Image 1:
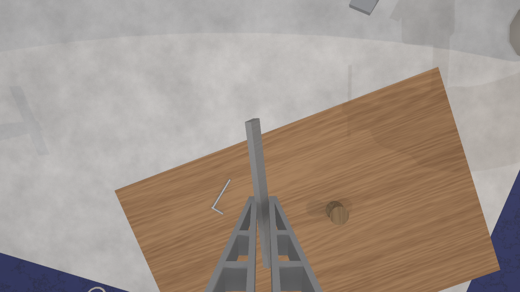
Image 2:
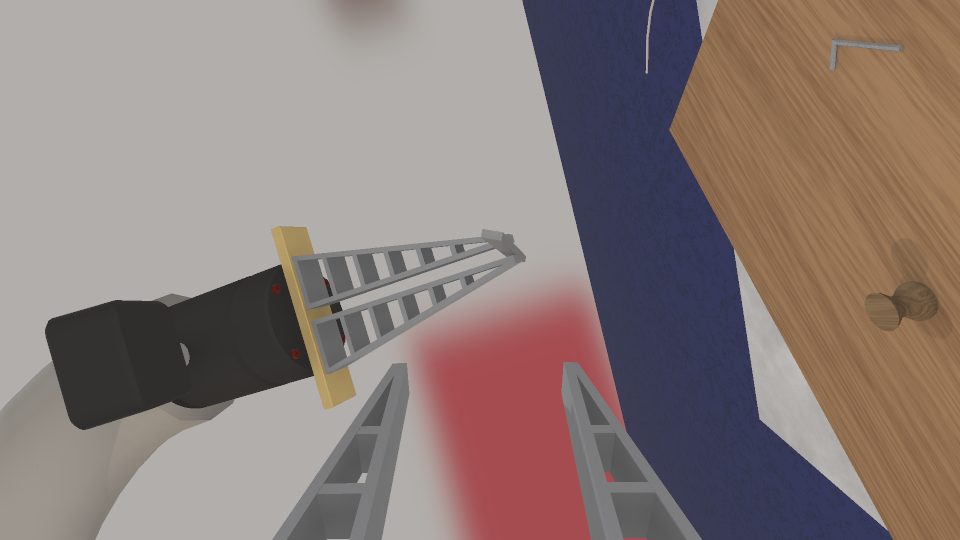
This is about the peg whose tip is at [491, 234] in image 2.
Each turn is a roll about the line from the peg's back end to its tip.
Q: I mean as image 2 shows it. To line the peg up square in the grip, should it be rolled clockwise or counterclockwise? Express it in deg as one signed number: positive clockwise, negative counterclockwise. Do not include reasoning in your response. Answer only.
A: -28
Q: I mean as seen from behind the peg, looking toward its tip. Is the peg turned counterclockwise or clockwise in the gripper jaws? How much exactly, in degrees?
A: Counterclockwise, 28°
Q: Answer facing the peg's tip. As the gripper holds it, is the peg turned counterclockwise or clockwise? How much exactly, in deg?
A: Clockwise, 28°
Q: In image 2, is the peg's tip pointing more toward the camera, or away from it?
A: Toward
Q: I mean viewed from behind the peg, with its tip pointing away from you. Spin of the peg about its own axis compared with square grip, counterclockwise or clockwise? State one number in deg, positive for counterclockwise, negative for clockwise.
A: 28
